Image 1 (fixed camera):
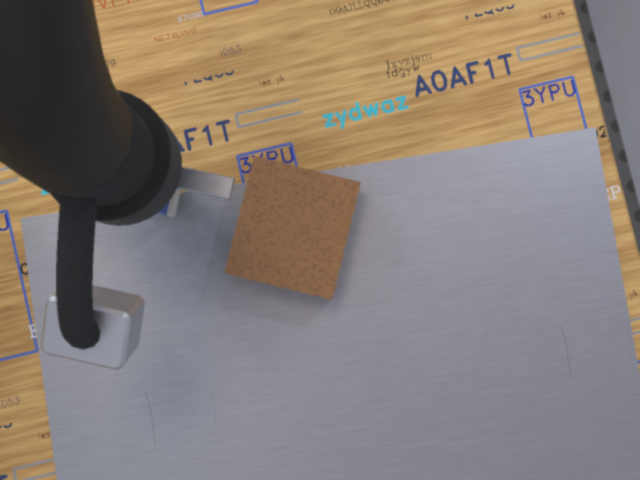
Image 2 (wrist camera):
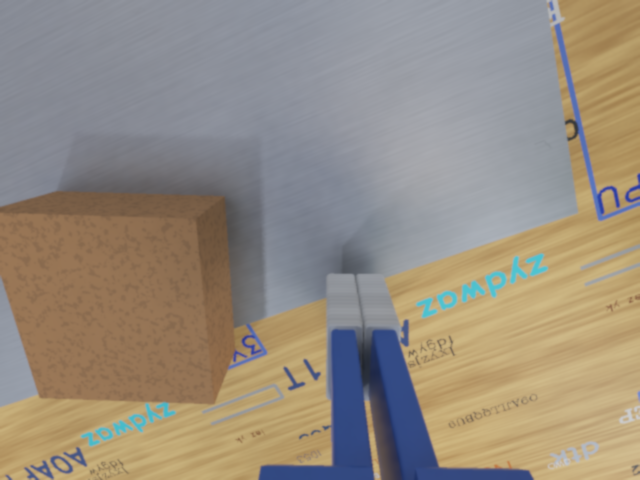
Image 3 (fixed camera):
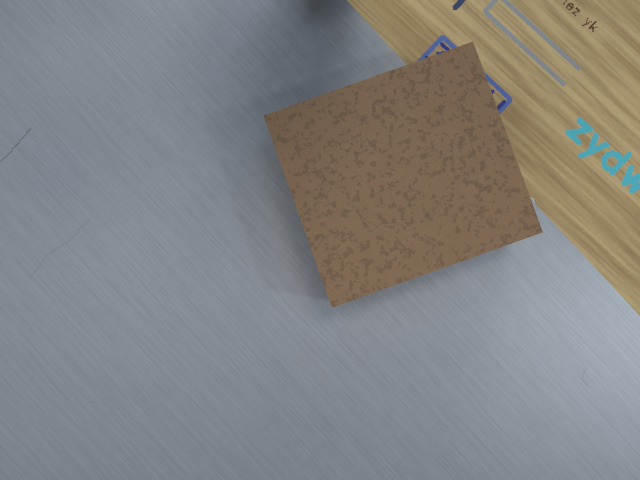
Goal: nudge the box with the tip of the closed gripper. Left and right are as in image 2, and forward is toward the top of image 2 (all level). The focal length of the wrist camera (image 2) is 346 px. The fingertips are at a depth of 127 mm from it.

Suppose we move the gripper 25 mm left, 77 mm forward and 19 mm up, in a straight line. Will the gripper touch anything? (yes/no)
no

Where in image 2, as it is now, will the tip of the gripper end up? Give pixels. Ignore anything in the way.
(267, 68)

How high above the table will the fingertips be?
29 mm
